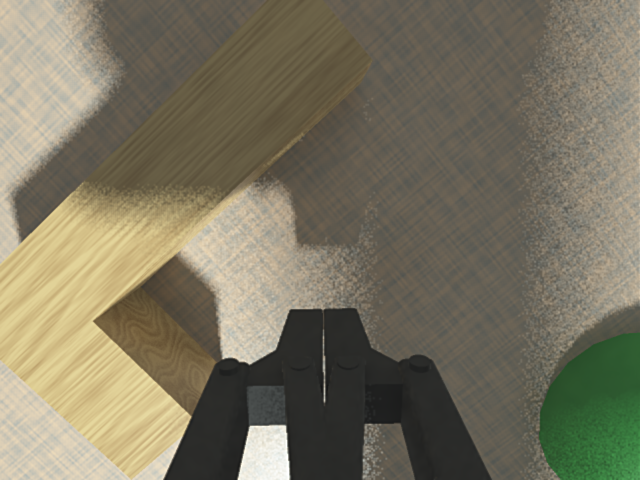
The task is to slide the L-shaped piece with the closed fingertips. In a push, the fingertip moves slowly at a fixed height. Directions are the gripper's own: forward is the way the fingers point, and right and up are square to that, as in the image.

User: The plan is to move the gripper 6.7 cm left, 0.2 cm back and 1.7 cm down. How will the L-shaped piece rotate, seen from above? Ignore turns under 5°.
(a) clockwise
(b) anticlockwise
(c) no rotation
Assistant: a

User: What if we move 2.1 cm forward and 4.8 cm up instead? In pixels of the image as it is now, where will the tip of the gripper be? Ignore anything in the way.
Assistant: (320, 141)

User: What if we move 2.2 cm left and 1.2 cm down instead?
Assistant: (248, 362)

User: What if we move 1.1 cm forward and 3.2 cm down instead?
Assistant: (324, 394)
